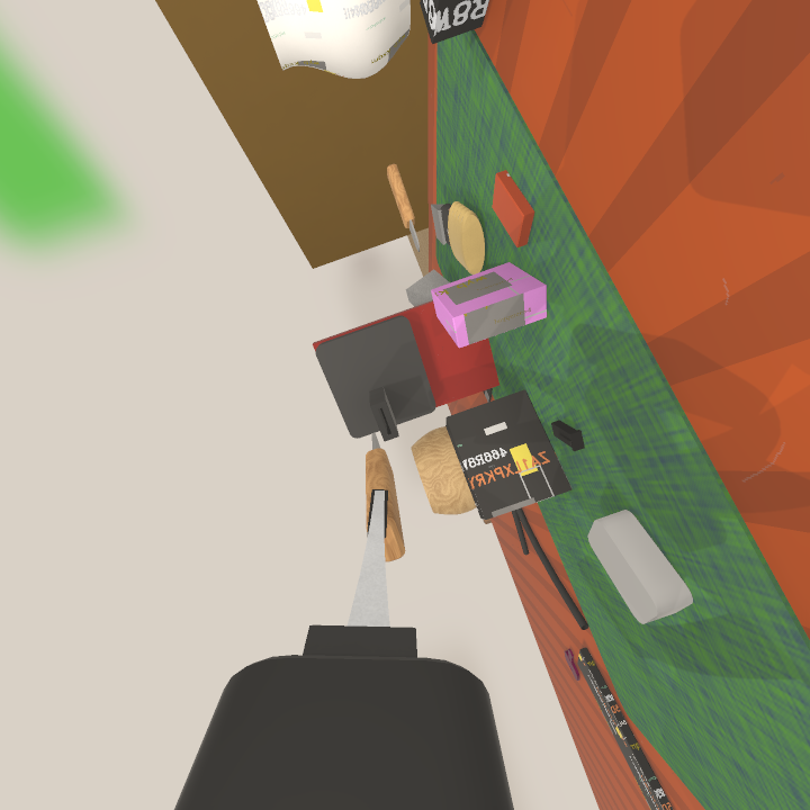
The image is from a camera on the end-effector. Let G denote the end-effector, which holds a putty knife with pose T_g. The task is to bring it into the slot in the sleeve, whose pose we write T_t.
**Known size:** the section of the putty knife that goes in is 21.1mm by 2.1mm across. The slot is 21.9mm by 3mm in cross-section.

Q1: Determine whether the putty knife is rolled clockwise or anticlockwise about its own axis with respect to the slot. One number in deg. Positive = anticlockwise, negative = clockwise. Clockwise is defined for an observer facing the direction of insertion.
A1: -2

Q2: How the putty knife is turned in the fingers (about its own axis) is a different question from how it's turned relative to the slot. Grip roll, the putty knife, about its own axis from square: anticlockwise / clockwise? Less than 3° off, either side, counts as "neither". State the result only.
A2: Anticlockwise

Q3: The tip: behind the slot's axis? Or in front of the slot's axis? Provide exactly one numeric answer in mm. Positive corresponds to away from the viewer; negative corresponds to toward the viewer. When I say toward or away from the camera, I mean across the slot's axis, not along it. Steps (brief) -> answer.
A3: Tip at (377, 441), slot at (384, 421)
Gap along the axis ≈ 17.3 mm
Pushed straight in, it lands at (376, 431)
Its miss has a component of 8.7 px away from the viewer
Scale that way ≈ 1.24 px/mm
Offset = 8.7 / 1.24 = 7.0 mm
=> 7.0
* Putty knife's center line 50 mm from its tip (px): (380, 479)
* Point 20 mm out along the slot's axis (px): (386, 432)
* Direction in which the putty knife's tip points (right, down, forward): [-0.11, -0.33, 0.94]
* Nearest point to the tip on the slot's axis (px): (386, 431)
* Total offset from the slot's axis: 9.8 mm
